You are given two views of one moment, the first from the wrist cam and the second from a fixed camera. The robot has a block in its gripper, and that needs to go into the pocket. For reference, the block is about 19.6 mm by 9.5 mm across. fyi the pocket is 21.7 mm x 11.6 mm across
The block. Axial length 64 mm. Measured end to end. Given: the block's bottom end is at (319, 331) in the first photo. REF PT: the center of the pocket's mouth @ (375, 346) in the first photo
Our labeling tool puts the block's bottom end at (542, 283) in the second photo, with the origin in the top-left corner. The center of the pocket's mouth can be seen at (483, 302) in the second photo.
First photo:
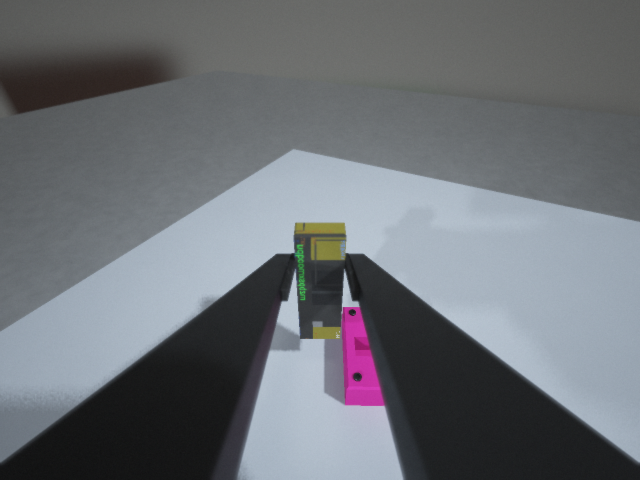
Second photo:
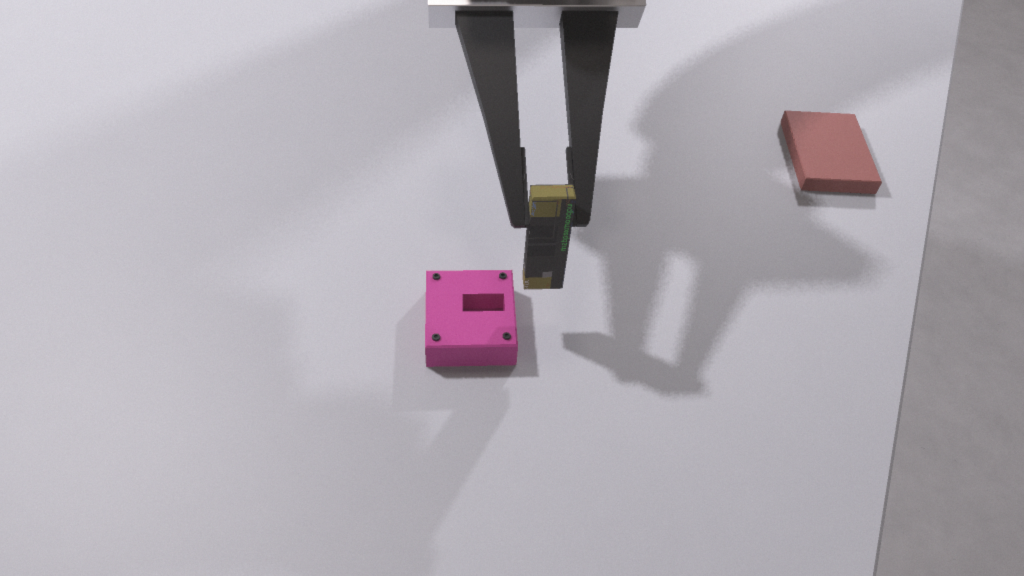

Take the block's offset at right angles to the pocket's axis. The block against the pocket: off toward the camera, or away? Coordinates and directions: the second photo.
away

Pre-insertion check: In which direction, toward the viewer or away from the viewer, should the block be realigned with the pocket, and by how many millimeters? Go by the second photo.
Toward the viewer, 4.5 mm
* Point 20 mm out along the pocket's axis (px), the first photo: (379, 322)
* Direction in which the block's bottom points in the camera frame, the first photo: [0.00, 0.79, 0.61]
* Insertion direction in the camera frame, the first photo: [0.00, 0.79, 0.61]
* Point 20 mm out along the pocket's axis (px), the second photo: (484, 277)
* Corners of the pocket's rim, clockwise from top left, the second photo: (462, 293), (504, 293), (505, 310), (462, 311)
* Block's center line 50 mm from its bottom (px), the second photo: (550, 212)
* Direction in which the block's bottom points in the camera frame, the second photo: [-0.05, 0.64, 0.77]
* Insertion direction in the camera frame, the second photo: [-0.05, 0.64, 0.77]
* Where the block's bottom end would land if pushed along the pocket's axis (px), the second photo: (540, 299)
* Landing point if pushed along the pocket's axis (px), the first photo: (319, 347)

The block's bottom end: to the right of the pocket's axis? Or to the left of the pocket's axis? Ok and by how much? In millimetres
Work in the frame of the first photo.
Left, 29.0 mm

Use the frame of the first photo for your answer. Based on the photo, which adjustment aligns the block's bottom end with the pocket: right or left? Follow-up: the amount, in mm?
Right, 29.0 mm
